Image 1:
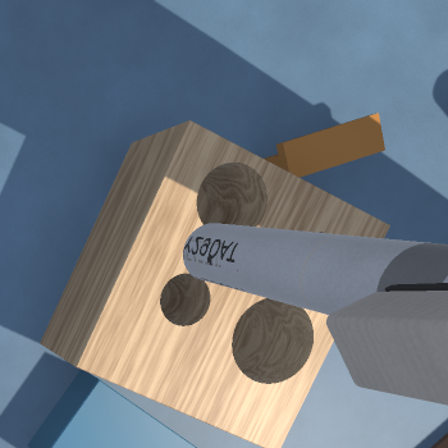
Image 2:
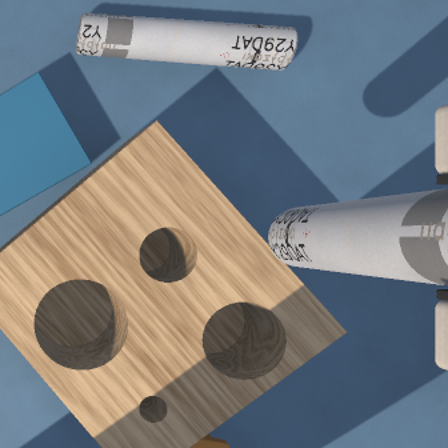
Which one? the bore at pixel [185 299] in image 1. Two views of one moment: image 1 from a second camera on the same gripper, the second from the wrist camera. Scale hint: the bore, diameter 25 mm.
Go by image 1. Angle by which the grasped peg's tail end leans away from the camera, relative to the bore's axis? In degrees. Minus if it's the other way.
0
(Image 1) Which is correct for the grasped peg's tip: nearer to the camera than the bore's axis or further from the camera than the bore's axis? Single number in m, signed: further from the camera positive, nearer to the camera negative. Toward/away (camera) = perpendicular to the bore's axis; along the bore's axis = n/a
-0.0255
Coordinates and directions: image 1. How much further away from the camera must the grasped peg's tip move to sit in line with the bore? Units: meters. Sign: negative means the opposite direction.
0.0255
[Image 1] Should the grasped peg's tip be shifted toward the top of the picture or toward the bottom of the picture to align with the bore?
Down
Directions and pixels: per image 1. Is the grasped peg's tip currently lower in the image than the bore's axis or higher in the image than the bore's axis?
Higher
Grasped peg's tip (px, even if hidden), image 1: (208, 251)
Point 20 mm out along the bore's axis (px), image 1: (211, 304)
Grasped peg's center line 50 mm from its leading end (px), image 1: (317, 271)
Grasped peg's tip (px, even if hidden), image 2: (299, 237)
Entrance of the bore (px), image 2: (168, 255)
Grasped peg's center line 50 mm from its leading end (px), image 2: (380, 237)
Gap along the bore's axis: 0.0503 m
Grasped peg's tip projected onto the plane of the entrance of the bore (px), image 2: (242, 231)
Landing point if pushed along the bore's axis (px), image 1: (141, 249)
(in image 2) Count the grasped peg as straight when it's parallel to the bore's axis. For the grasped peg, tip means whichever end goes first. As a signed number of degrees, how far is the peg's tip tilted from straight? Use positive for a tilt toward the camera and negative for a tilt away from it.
-5°
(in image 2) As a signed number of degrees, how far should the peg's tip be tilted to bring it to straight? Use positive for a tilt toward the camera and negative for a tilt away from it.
+5°
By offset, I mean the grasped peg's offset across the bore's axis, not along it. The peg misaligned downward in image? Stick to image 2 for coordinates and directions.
No
